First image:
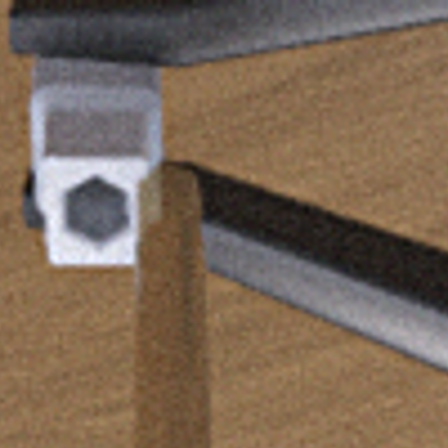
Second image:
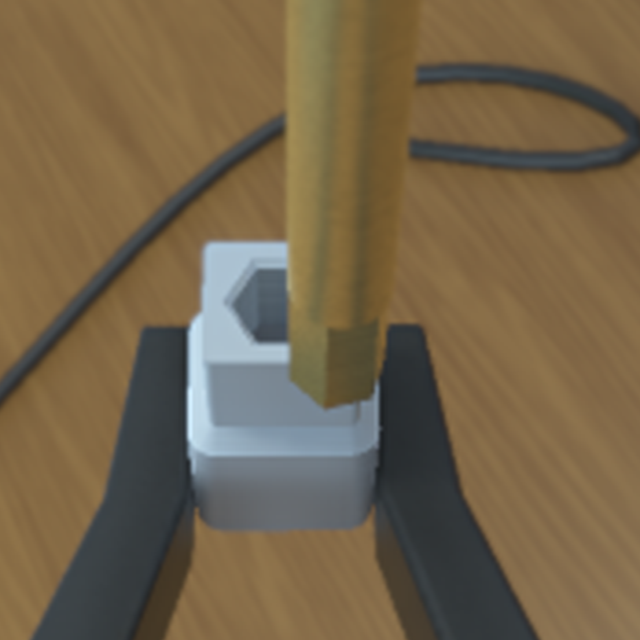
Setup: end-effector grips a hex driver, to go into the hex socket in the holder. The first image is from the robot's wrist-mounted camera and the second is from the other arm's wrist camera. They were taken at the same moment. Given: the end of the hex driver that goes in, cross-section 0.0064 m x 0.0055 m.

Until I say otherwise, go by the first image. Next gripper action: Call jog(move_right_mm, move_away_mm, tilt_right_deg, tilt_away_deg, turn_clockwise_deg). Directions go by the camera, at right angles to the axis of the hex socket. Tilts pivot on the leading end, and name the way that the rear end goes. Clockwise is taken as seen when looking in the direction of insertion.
jog(-6.8, 3.7, 0, 0, 14)
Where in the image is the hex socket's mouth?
[96, 212]
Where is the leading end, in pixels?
[168, 190]
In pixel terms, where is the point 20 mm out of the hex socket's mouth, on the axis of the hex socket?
[93, 334]
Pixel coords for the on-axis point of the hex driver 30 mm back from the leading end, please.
[171, 382]
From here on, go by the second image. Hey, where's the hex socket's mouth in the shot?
[282, 300]
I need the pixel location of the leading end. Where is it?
[336, 371]
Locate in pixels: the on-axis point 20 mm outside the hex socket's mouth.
[281, 105]
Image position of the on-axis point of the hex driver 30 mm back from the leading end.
[352, 50]
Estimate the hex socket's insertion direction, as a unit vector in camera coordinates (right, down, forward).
[-0.03, 0.49, 0.87]
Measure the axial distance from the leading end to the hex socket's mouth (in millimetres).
2 mm
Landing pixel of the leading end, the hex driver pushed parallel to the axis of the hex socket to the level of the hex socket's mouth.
[335, 388]
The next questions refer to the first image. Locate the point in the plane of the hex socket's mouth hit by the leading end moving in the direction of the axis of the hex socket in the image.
[168, 178]
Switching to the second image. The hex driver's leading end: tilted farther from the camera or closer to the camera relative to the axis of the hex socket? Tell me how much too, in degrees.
0°
